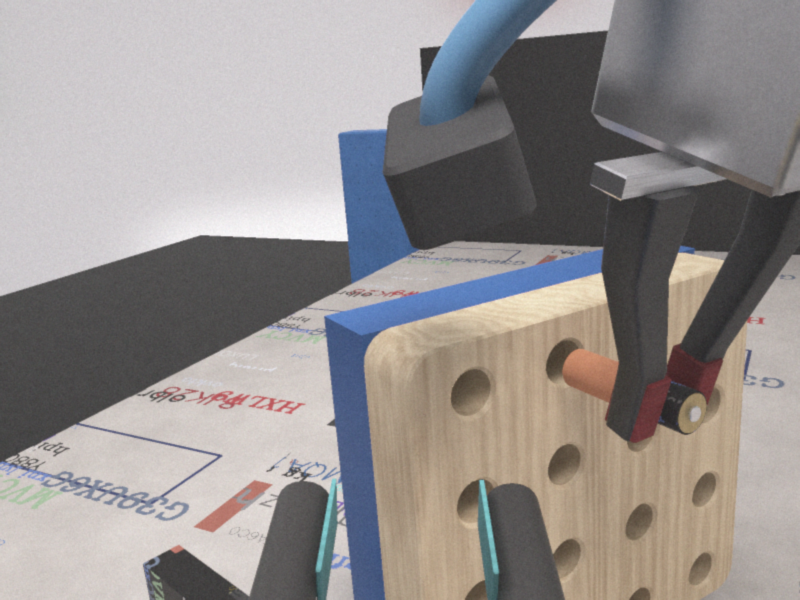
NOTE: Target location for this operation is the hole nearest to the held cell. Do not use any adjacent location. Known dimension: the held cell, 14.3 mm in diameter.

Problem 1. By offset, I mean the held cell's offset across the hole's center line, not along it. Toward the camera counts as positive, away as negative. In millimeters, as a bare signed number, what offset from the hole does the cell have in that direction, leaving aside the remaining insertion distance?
-0.8
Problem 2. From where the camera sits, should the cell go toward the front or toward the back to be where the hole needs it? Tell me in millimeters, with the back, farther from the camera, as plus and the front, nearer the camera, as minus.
-0.8 mm
